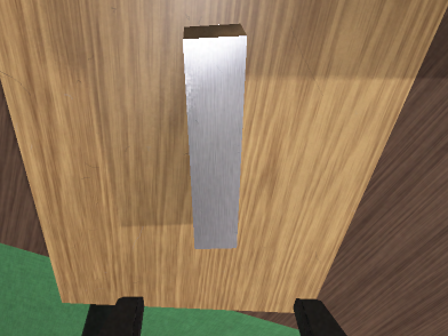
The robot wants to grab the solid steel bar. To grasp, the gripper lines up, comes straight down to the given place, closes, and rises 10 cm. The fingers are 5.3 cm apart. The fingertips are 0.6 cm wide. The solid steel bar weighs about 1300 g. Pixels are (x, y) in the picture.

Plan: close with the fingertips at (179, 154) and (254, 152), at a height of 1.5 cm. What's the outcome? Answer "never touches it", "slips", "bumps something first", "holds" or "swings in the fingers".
holds
